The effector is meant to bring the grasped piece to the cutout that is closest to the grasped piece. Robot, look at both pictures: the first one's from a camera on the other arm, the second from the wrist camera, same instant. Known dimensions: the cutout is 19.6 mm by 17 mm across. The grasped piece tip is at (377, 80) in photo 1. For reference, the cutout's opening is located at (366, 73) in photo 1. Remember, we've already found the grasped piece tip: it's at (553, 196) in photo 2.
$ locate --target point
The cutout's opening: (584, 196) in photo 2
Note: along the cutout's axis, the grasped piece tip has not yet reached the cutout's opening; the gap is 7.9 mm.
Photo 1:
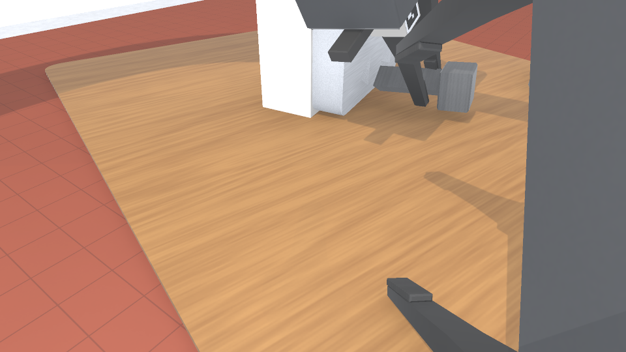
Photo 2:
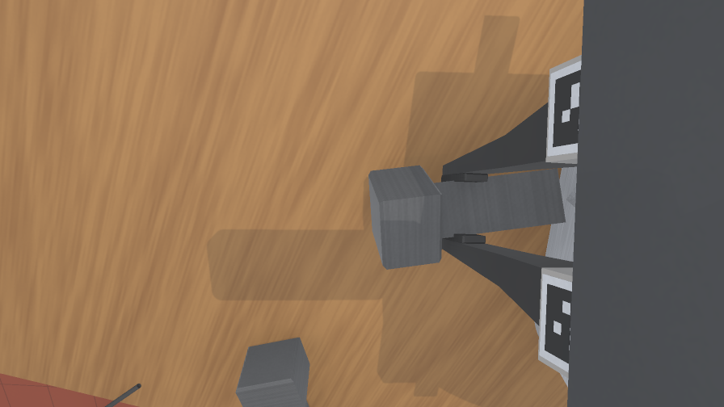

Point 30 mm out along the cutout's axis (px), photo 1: (411, 81)
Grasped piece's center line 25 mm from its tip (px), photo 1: (415, 83)
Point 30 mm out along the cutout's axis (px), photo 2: (490, 201)
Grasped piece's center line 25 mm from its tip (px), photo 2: (479, 205)
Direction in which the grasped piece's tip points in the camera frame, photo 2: [0.99, -0.12, 0.08]
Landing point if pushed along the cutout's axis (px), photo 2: (576, 195)
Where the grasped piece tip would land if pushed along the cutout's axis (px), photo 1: (366, 78)

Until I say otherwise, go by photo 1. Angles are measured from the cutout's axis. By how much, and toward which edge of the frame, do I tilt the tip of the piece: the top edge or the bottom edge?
5.6° toward the top edge

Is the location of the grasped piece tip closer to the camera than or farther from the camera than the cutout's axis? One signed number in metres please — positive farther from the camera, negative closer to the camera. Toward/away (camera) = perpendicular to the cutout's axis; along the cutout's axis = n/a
0.003

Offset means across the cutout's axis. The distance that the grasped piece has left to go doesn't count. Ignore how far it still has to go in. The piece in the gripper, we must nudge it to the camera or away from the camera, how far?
To the camera, 3 mm.

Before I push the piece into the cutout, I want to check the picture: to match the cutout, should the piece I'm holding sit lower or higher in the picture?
higher

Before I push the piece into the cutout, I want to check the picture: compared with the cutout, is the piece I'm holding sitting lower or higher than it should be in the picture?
lower

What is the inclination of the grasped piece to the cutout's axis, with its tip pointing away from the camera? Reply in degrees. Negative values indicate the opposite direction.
0.2

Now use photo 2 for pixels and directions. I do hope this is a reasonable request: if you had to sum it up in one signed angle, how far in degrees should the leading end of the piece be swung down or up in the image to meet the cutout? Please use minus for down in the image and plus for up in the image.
-4.0°

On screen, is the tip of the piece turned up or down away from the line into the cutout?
up

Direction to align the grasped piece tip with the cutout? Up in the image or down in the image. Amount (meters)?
0.001 m down
